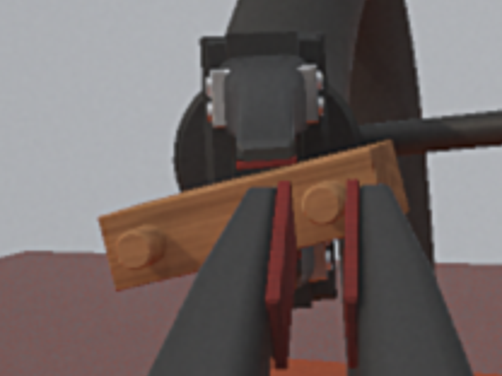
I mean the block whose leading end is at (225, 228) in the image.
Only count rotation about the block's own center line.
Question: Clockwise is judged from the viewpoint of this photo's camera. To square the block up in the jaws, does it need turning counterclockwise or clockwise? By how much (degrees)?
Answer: 12 degrees clockwise
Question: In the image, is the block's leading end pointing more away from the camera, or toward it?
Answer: Toward
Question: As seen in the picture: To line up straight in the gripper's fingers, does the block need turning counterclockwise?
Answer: No
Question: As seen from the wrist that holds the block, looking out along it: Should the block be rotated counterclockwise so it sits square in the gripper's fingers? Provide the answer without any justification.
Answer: Yes
